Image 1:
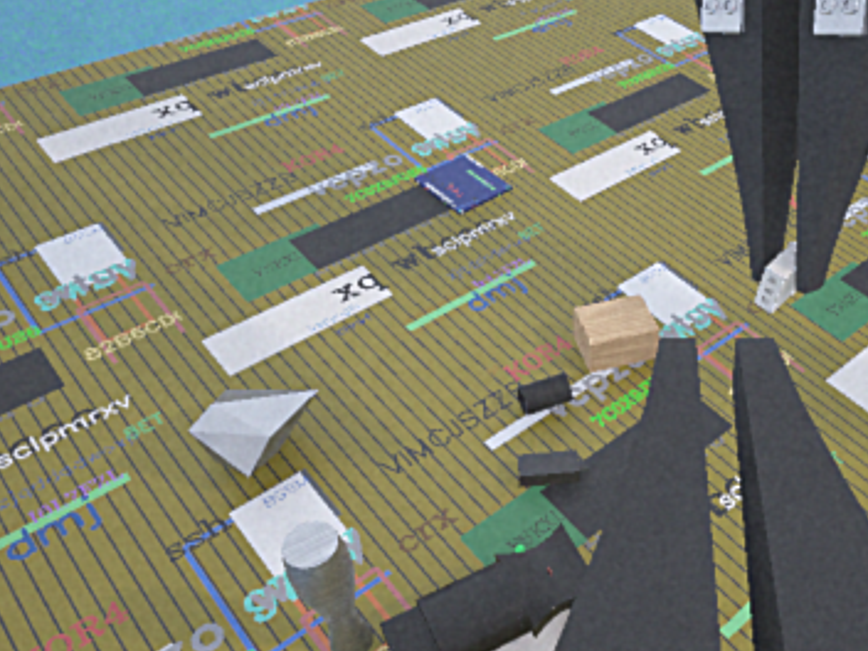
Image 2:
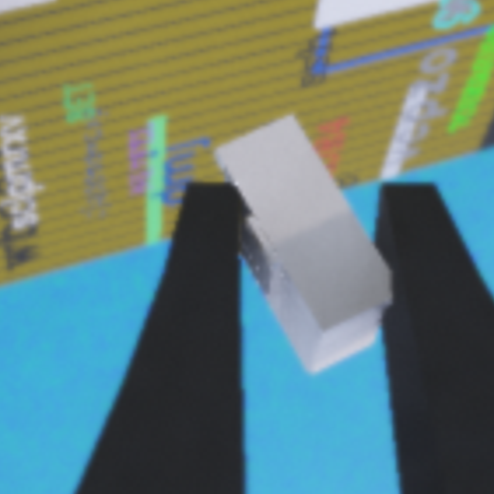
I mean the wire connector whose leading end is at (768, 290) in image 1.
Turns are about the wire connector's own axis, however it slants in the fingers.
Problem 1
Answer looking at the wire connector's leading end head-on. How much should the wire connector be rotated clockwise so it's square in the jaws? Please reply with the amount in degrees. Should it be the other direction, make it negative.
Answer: -27
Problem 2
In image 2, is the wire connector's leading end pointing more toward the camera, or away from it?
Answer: away
